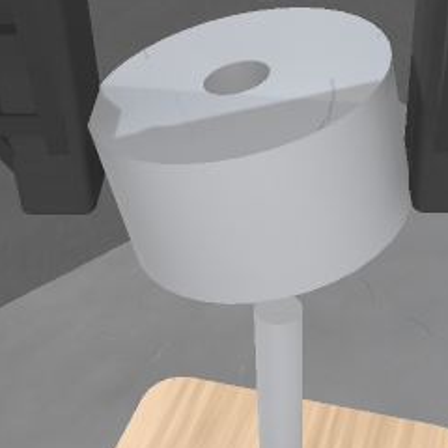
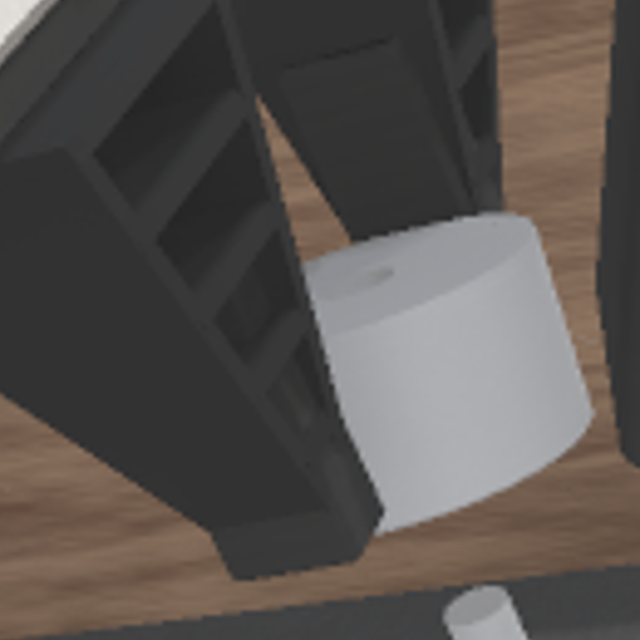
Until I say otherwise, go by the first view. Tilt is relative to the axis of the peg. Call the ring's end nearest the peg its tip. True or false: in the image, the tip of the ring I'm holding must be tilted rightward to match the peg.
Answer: False
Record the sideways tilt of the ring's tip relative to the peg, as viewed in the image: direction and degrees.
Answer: Right, 11°
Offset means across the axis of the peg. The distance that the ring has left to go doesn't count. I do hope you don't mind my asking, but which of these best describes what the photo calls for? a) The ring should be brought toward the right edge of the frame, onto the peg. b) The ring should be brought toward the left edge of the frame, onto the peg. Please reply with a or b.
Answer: a
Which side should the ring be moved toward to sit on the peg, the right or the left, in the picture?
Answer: right
